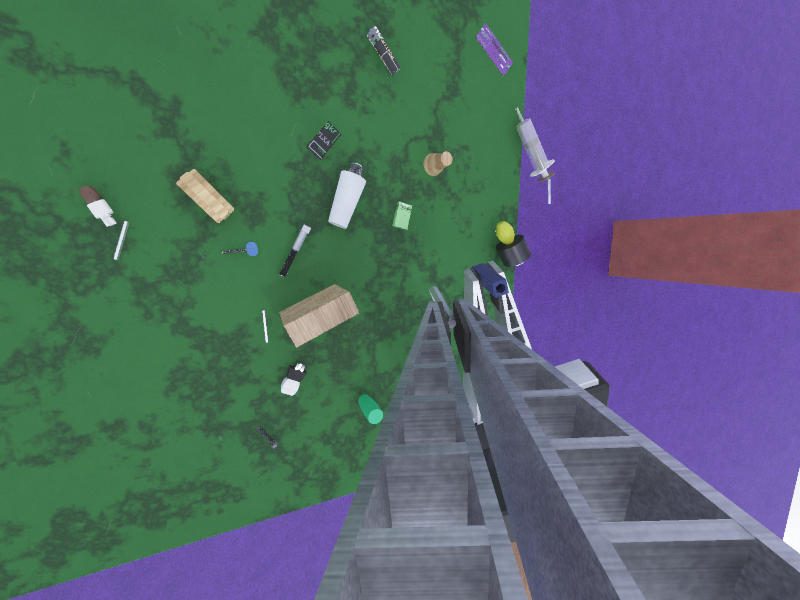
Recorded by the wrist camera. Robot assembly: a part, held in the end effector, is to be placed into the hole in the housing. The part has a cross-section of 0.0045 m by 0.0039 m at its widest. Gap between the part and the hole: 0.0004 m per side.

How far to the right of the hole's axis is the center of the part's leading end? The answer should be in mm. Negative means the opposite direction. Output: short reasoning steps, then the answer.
Tip at x=433, y=290, hole at x=500, y=288
Gap along the axis ≈ 0.2 mm
Pushed straight in, it lands at x=433, y=289
Its miss has a component of 67.4 px to the left
Scale that way ≈ 2.03 px/mm
Offset = 67.4 / 2.03 = 33.2 mm
Final answer: -33.2

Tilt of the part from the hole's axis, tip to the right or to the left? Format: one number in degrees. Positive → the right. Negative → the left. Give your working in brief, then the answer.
Tip at x=433, y=290
30 mm back along its center line: x=446, y=314
If it were straight, that would be at x=446, y=312
The difference has a component of 0.4 px to the left
At about 2.51 px/mm, that's 0.4 / 2.51 = 0.2 mm
Its back end leans asin(0.2 / 30) = 0° that way
Final answer: 0

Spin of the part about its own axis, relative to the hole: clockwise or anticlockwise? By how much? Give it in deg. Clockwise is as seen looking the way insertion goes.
3° clockwise

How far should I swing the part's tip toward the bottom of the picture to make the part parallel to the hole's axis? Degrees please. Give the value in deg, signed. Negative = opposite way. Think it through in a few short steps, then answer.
Tip at x=433, y=290
30 mm back along its center line: x=446, y=314
If it were straight, that would be at x=446, y=312
The difference has a component of 1.4 px toward the bottom of the picture
At about 2.37 px/mm, that's 1.4 / 2.37 = 0.6 mm
Its back end leans asin(0.6 / 30) = 1° that way, so its tip points toward the top of the picture
Final answer: 1
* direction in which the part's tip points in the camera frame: [-0.07, -0.34, 0.94]
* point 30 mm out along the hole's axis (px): x=528, y=310
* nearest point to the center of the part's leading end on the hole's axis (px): x=500, y=288
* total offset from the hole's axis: 33.2 mm
